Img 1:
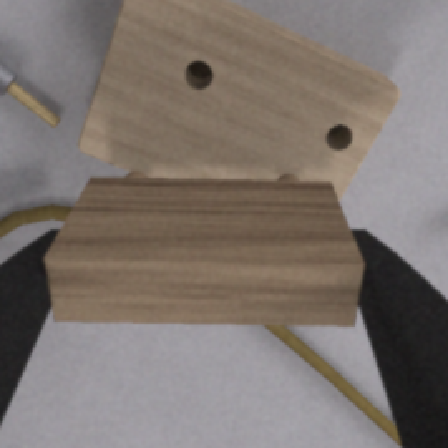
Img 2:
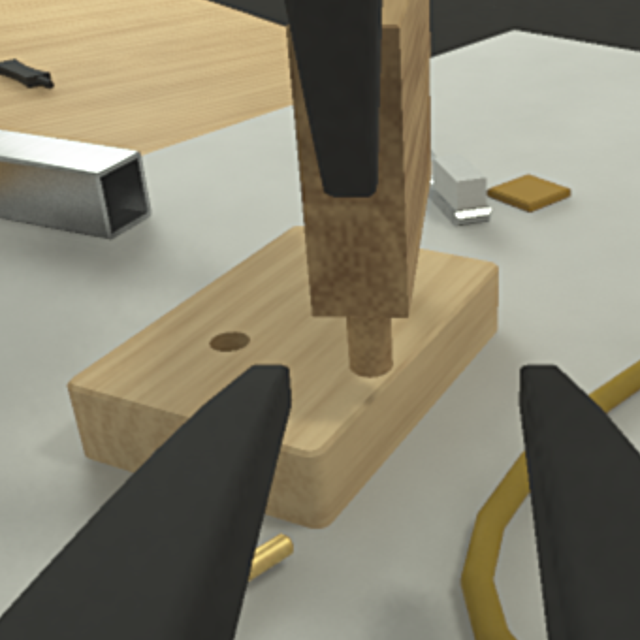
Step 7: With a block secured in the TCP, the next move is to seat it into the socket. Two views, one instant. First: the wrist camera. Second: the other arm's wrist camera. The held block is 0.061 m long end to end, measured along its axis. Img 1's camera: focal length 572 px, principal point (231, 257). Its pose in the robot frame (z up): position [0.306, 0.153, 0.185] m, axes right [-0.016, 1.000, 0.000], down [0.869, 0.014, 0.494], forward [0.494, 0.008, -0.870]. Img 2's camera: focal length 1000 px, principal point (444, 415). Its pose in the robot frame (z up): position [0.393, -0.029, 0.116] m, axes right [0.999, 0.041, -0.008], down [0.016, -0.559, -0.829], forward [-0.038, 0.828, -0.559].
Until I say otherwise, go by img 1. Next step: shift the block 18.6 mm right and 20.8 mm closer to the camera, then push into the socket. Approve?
Not yet. Twist the block 22° clockwise, as seen from its rear end. Then make that move, and slide it straight in.
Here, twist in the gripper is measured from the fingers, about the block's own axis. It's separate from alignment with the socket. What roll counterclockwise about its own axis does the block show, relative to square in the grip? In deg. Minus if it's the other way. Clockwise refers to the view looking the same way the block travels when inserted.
-1
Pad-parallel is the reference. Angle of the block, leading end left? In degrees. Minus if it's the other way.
0
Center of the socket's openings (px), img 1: (271, 107)
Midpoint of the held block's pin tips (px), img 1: (212, 183)
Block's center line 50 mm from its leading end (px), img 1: (206, 267)
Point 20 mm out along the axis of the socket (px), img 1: (275, 127)
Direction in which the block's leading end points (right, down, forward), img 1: [0.00, -0.49, 0.87]
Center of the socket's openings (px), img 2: (291, 293)
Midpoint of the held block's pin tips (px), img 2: (383, 308)
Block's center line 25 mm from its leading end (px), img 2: (378, 189)
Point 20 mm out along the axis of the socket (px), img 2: (282, 207)
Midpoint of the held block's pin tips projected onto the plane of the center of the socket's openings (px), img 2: (384, 333)
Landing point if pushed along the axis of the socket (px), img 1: (213, 176)
